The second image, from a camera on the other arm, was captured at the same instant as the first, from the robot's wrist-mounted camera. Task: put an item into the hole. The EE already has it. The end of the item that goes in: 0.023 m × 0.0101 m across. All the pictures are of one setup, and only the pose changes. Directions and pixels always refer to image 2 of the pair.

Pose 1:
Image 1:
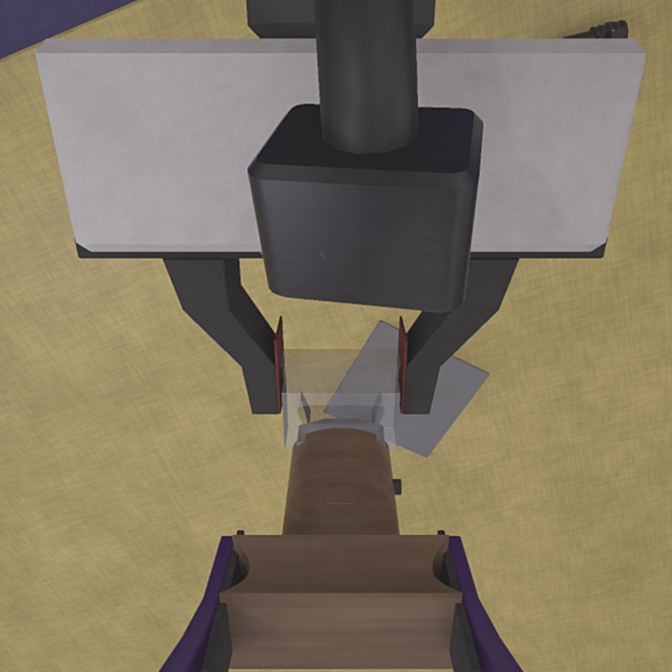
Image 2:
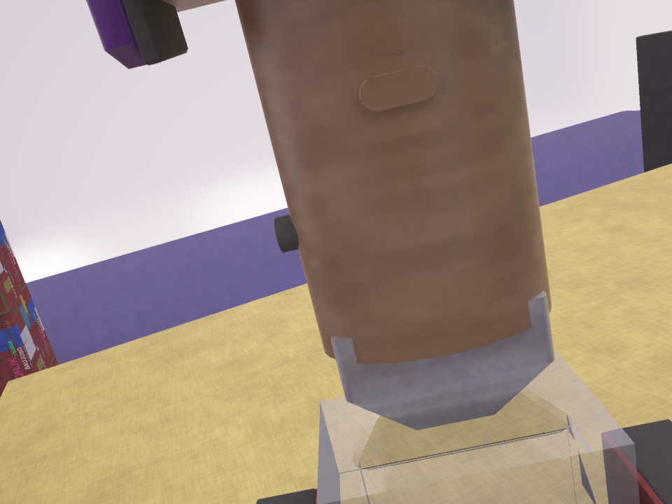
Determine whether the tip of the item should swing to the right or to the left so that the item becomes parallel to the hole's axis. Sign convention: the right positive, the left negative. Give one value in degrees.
0
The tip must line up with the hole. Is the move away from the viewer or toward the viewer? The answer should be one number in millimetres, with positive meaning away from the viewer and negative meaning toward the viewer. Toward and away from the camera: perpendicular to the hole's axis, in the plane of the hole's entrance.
0.0
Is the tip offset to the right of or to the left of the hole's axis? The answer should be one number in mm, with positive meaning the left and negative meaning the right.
0.0
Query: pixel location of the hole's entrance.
(453, 419)
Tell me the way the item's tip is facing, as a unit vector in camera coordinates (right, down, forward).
[0.22, 0.93, 0.28]

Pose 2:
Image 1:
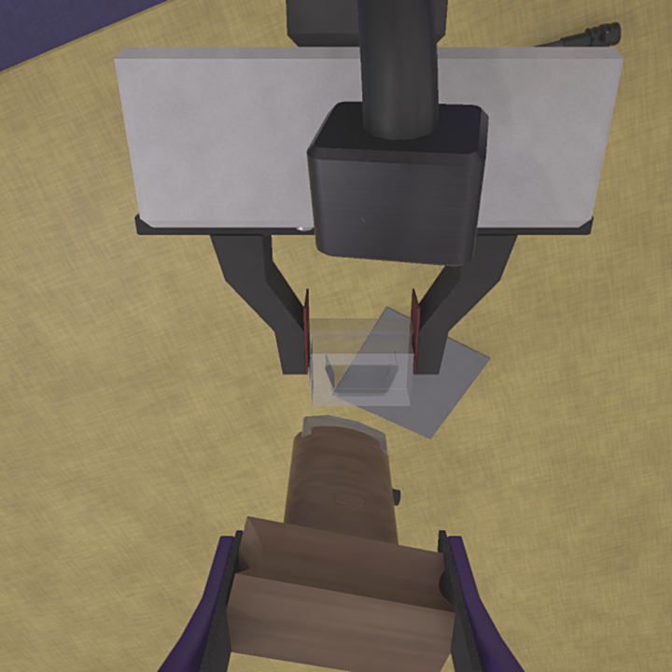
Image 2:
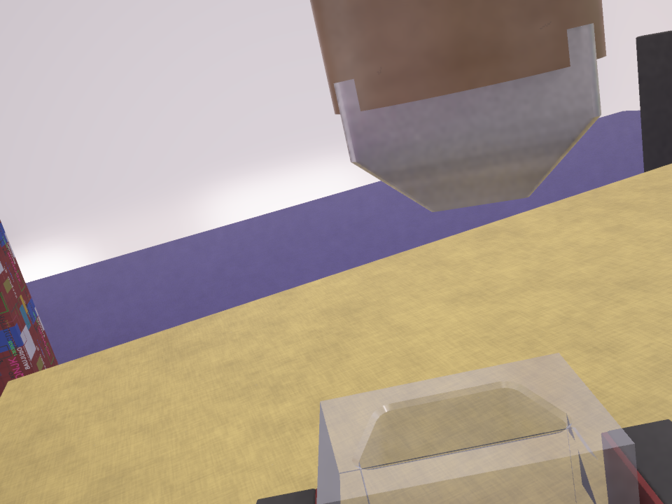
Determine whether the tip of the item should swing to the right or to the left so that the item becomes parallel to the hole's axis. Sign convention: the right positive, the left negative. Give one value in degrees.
0
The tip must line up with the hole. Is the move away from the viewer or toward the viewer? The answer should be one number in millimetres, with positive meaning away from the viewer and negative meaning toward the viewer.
0.5
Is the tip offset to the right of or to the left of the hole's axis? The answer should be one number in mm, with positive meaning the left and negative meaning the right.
-6.8
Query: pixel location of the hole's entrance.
(453, 419)
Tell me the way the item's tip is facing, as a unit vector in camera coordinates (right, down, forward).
[0.22, 0.93, 0.28]

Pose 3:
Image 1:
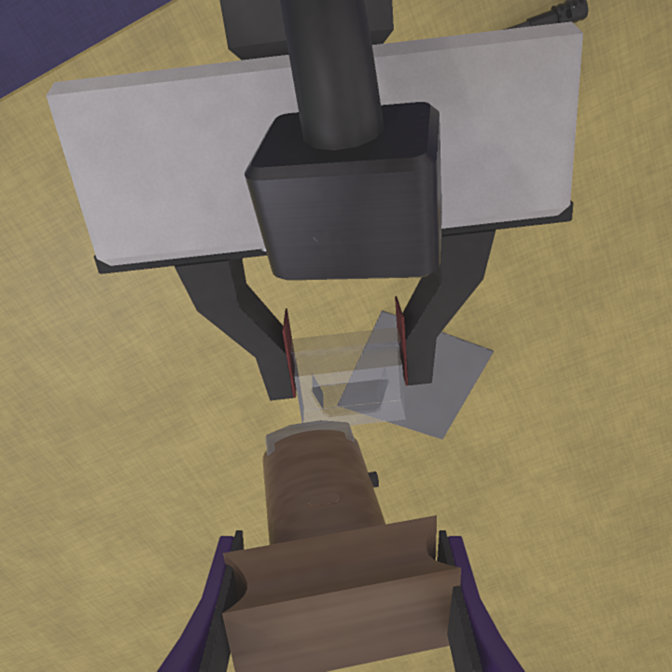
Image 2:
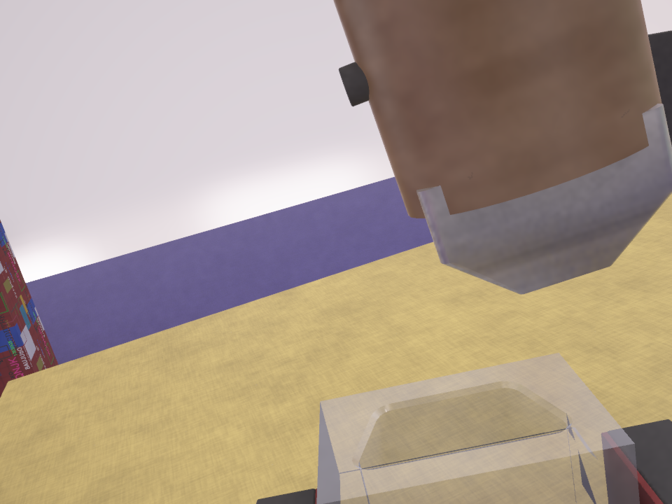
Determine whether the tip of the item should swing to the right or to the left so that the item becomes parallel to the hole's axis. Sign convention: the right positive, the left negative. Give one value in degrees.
-8
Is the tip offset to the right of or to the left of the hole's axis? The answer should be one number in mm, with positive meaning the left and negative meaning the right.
-13.8
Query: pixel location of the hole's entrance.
(453, 419)
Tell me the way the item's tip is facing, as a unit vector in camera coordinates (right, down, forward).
[0.35, 0.89, 0.27]

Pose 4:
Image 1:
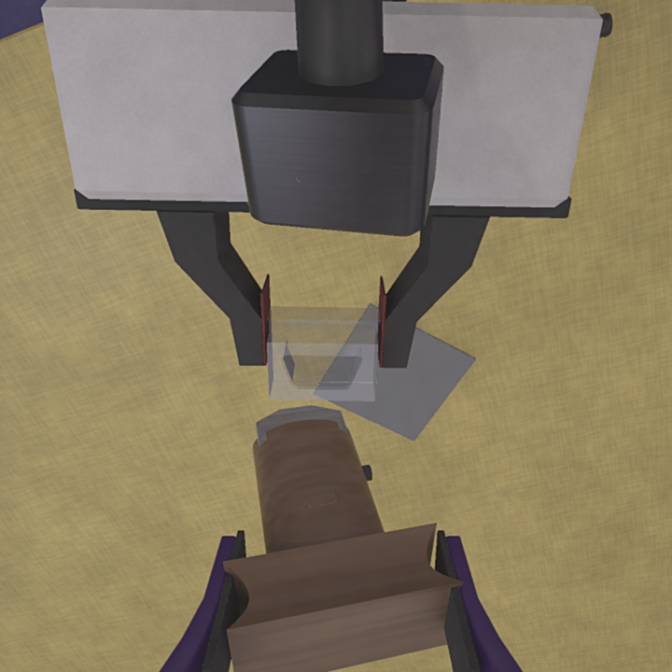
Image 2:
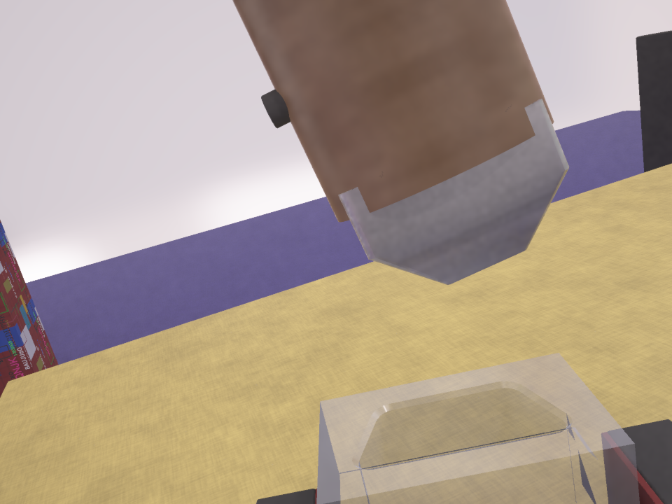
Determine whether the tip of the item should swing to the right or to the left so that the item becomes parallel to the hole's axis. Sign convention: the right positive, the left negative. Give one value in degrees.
-13
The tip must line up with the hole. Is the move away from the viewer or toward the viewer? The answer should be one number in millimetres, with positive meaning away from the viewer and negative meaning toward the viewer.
-3.9
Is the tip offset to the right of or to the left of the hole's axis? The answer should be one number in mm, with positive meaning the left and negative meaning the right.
-6.4
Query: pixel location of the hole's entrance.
(453, 419)
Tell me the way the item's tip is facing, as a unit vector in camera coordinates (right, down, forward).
[0.43, 0.89, 0.16]
